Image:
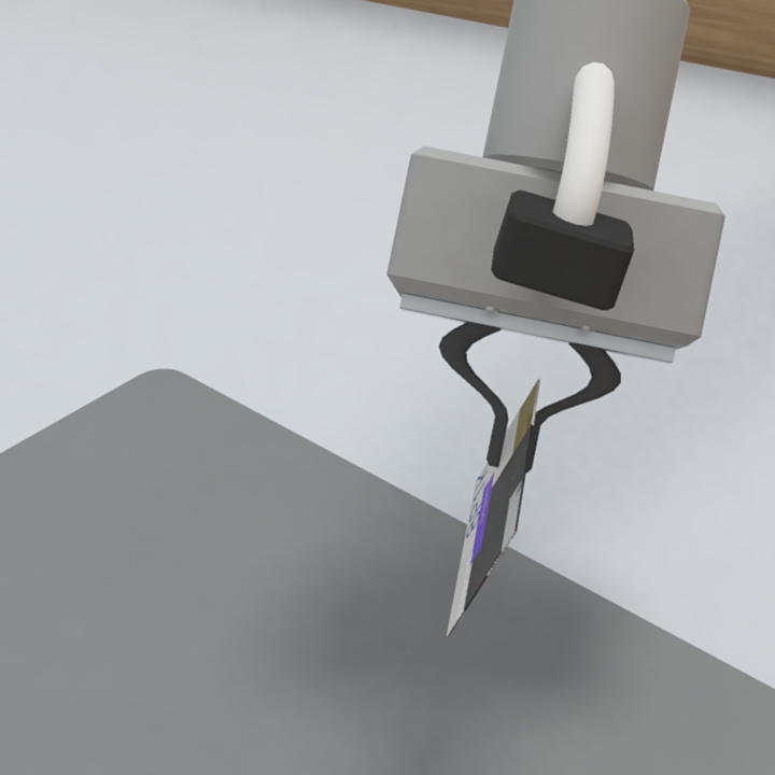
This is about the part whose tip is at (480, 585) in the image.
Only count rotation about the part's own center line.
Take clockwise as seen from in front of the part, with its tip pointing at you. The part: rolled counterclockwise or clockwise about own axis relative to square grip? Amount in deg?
15 degrees clockwise
